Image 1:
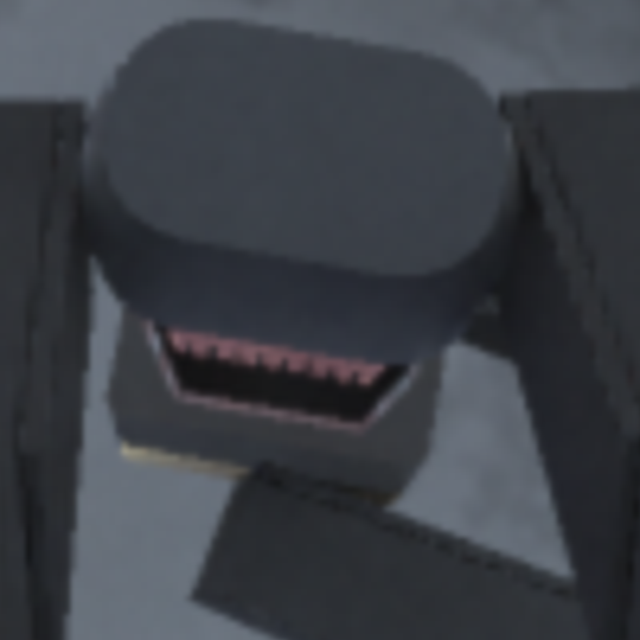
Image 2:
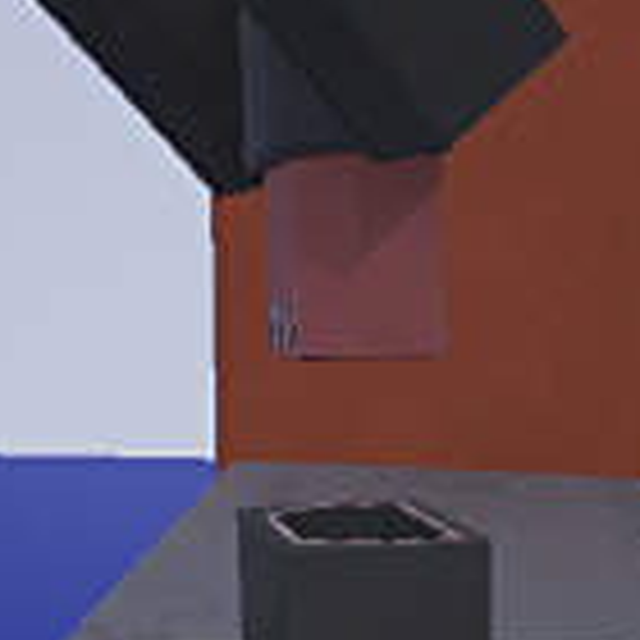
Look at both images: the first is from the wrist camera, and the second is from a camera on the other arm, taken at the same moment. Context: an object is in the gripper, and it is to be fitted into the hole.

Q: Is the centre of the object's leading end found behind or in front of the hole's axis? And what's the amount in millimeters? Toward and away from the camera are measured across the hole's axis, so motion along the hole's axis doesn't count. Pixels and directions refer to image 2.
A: Behind, 0.4 mm
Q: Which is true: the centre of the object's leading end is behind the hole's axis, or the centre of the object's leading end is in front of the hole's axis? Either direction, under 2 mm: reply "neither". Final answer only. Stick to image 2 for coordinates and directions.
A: neither
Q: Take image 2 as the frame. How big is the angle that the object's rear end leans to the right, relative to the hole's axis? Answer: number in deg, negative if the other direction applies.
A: 0
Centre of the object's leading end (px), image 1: [284, 292]
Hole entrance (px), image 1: [284, 333]
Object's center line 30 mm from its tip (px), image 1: [303, 162]
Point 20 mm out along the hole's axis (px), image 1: [294, 268]
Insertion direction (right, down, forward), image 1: [-0.03, 0.29, 0.96]
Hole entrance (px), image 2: [353, 523]
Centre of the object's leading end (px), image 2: [349, 354]
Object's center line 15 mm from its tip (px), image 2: [344, 157]
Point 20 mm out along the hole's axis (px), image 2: [347, 260]
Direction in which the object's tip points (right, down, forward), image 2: [0.03, 0.96, 0.26]
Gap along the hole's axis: 12.8 mm
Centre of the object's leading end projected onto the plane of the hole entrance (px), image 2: [353, 522]
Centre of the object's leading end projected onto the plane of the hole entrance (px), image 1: [279, 331]
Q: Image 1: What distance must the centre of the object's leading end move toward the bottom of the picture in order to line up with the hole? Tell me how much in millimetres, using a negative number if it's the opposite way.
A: 0.1
